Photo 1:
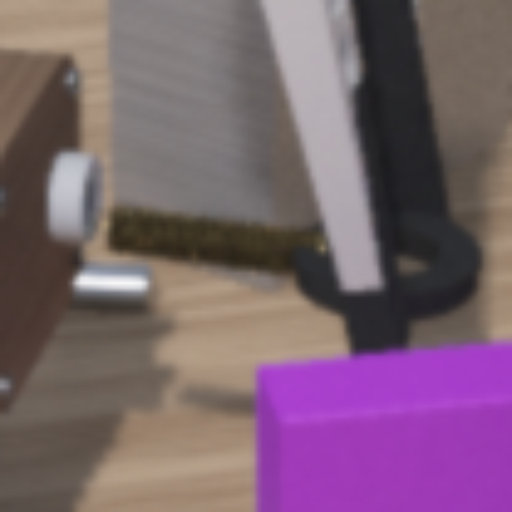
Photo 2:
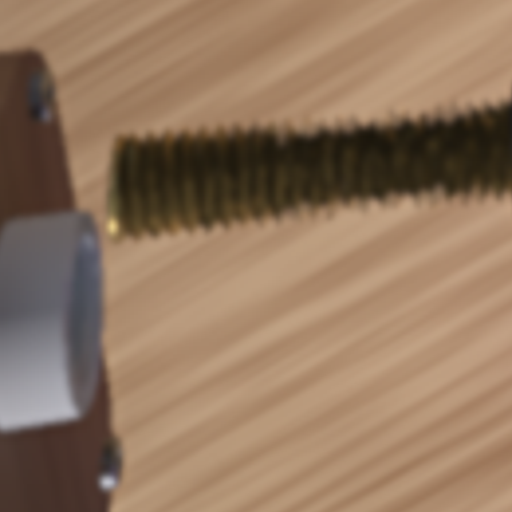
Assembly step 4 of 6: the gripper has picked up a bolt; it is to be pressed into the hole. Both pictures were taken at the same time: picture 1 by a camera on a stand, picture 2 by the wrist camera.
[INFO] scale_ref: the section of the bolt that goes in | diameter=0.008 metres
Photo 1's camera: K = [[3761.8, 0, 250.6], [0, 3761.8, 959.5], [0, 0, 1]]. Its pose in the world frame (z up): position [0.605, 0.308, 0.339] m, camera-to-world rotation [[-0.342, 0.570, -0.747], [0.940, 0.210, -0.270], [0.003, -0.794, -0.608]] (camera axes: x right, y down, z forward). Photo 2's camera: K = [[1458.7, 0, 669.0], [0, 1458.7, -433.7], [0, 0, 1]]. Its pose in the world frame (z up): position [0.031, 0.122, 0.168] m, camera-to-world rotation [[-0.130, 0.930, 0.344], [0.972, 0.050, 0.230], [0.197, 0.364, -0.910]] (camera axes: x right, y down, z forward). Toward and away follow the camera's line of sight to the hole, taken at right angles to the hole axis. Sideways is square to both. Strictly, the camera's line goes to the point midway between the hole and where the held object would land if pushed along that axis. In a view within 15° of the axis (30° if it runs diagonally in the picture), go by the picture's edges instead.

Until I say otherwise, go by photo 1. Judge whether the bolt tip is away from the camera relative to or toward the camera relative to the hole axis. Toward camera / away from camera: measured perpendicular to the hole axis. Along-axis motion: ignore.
away

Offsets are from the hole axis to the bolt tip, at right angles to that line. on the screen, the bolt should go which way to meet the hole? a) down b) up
b

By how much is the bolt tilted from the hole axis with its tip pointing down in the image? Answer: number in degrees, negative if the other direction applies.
-1

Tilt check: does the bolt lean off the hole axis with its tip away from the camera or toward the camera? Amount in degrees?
3° away

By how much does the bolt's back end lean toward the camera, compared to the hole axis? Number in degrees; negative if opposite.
3
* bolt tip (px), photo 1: (111, 228)
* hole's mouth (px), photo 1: (92, 200)
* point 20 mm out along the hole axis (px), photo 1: (221, 213)
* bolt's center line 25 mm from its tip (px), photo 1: (268, 249)
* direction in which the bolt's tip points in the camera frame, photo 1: [-0.96, -0.17, 0.21]
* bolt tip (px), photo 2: (115, 187)
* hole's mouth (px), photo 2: (85, 310)
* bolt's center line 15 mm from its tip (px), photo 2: (319, 167)
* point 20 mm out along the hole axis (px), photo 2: (367, 267)
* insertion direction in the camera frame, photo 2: [-0.98, 0.07, -0.19]
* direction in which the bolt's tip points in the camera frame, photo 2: [-0.98, 0.02, -0.21]
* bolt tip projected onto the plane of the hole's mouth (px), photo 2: (91, 191)
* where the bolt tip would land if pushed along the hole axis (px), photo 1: (101, 227)
